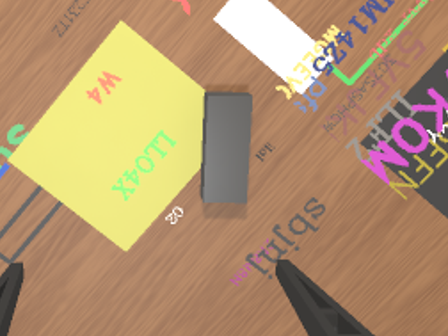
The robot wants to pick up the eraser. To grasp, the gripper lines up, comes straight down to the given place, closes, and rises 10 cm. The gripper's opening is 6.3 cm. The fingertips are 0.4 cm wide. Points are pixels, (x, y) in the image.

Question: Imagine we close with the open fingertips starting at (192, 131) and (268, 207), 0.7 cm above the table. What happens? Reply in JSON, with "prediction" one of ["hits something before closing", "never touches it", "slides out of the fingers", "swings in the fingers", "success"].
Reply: {"prediction": "success"}
